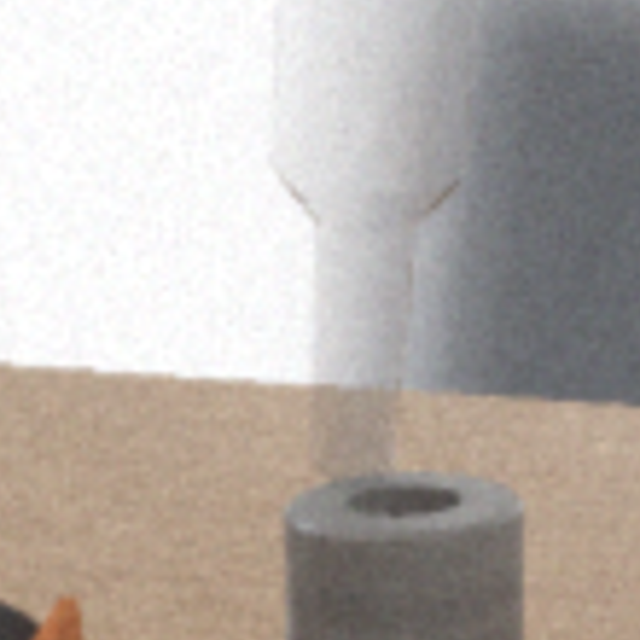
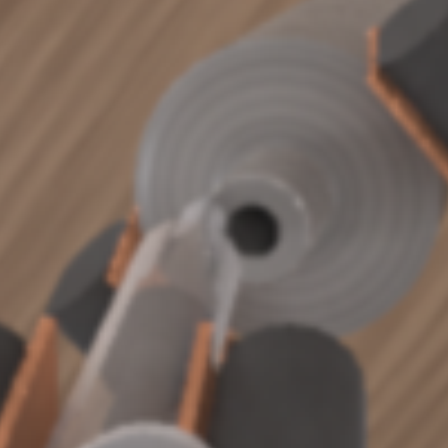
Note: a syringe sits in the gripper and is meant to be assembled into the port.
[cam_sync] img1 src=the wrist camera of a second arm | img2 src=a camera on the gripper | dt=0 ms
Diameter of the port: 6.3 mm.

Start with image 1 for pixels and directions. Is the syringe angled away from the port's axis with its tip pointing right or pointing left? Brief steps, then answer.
Tip at (352, 467)
20 mm back along its center line: (371, 114)
If it were straight, that would be at (346, 106)
The difference has a component of 25.0 px right
At about 18.94 px/mm, that's 25.0 / 18.94 = 1.3 mm
Its back end leans asin(1.3 / 20) = 4° that way, so its tip points left
Answer: left
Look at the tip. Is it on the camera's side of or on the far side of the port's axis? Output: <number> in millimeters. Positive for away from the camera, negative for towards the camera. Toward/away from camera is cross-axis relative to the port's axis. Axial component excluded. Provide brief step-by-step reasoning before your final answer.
Image 1: tip at (352, 467), port at (404, 500)
Image 2: tip at (204, 219), port at (253, 231)
Let g be the gap along the axis, d the offset away from image 1's camera, and s the offset to the right in image 1
s ≈ -2.8 mm
In image 1 it looks 1.9 mm out along the axis: 0.97 g + 0.26 d = 1.9
In image 2 it looks -5.0 mm across the axis (right is positive): -1.0 d + 0.07 s = -5.0
Solving: g = 0.7 mm, d = 4.8 mm
Answer: 4.8
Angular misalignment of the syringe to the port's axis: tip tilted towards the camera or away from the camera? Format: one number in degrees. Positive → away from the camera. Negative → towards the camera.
8
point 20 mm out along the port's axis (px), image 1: (399, 126)
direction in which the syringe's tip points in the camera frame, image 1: [-0.09, 0.96, 0.25]
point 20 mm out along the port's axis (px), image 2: (210, 283)
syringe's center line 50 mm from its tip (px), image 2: (139, 405)
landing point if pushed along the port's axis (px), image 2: (205, 218)
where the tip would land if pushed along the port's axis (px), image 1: (352, 479)
